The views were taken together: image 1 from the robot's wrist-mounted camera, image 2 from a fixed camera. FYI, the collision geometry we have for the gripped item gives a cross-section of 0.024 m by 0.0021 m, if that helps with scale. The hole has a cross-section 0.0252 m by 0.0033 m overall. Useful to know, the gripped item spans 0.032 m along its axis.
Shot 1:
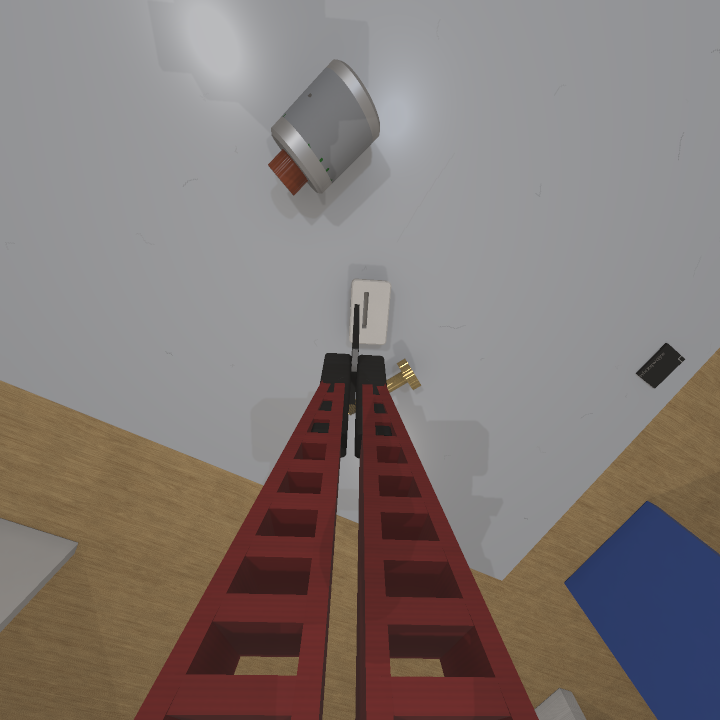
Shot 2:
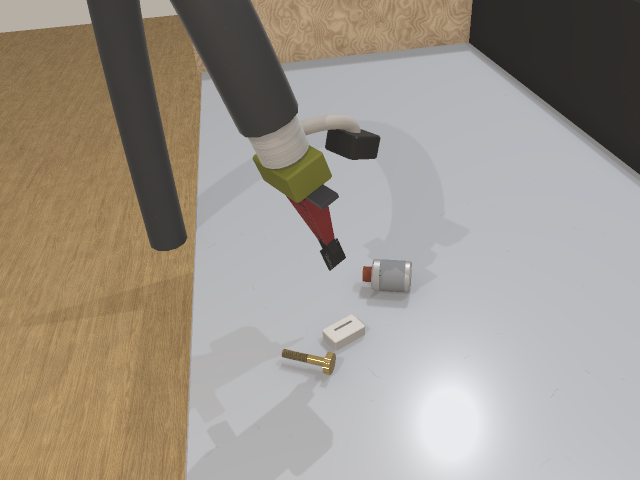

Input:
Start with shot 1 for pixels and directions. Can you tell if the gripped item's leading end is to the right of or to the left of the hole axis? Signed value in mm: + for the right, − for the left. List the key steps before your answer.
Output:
Leading end at (355, 330), hole at (365, 310)
Gap along the axis ≈ 83.6 mm
Pushed straight in, it lands at (351, 304)
Its miss has a component of 13.6 px to the left
Scale that way ≈ 1.44 px/mm
Offset = 13.6 / 1.44 = 9.4 mm
So: -9.4

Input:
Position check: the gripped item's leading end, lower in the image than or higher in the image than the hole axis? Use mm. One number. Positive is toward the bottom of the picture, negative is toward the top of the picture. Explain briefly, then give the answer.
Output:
Leading end at (355, 330), hole at (365, 310)
Gap along the axis ≈ 83.6 mm
Pushed straight in, it lands at (351, 304)
Its miss has a component of 5.9 px toward the top of the picture
Scale that way ≈ 1.45 px/mm
Offset = 5.9 / 1.45 = 4.1 mm
So: -4.1

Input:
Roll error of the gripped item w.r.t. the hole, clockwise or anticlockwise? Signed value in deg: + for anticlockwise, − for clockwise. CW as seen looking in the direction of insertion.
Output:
0

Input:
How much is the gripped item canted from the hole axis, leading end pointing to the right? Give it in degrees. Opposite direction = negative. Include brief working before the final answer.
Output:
Leading end at (355, 330)
30 mm back along its center line: (353, 375)
If it were straight, that would be at (358, 349)
The difference has a component of 4.6 px to the left
At about 3.04 px/mm, that's 4.6 / 3.04 = 1.5 mm
Its tail end leans asin(1.5 / 30) = 3° that way, so its leading end points to the right
So: +3

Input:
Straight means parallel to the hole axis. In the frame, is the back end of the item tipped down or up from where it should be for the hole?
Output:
down

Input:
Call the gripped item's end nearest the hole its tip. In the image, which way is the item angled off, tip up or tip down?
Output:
Tip up
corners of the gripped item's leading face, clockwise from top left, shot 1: (354, 303), (359, 304), (356, 354), (351, 353)
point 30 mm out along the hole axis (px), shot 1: (368, 317)
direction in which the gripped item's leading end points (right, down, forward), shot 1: [0.00, -0.58, 0.81]
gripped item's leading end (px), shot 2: (337, 264)
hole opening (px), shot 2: (343, 325)
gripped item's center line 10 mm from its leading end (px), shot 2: (334, 258)
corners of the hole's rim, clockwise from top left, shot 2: (333, 329), (350, 320), (352, 321), (335, 330)
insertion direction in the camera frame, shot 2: [0.06, 0.82, 0.57]
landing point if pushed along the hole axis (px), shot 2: (340, 319)

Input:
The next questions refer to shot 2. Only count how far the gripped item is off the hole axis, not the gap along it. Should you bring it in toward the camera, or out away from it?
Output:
In toward the camera

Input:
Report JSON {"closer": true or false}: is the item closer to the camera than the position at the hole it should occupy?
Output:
{"closer": false}
